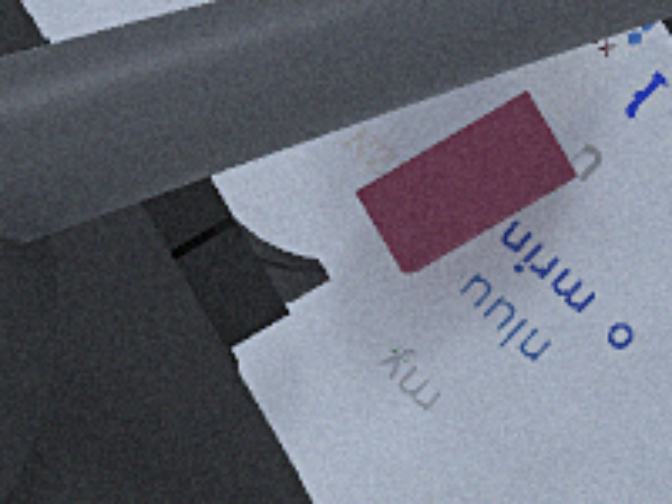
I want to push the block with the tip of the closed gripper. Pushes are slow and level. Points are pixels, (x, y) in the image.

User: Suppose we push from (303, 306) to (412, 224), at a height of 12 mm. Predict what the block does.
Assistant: It slides along with almost no turn.

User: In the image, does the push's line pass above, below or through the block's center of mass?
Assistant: Through it

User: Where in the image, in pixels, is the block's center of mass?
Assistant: (469, 183)

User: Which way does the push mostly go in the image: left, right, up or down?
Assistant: right
